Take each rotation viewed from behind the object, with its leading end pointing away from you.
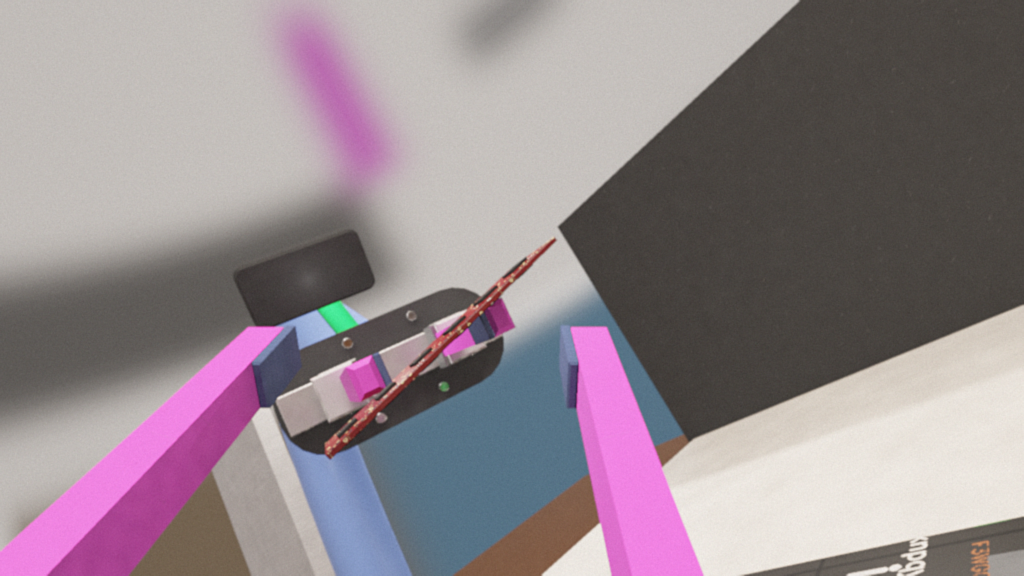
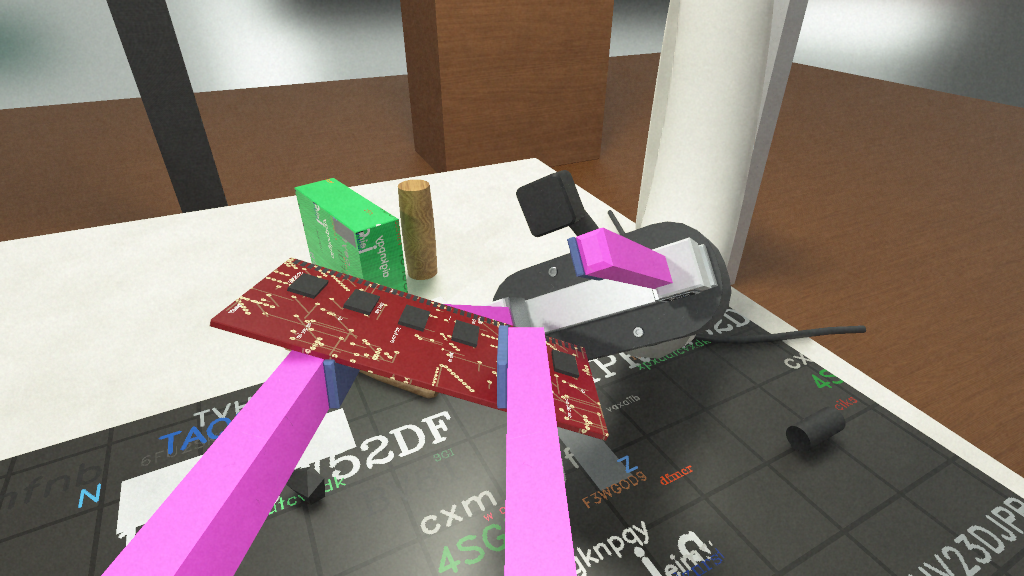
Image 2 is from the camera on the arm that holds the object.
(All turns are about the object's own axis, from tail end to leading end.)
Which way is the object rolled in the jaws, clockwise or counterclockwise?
Clockwise
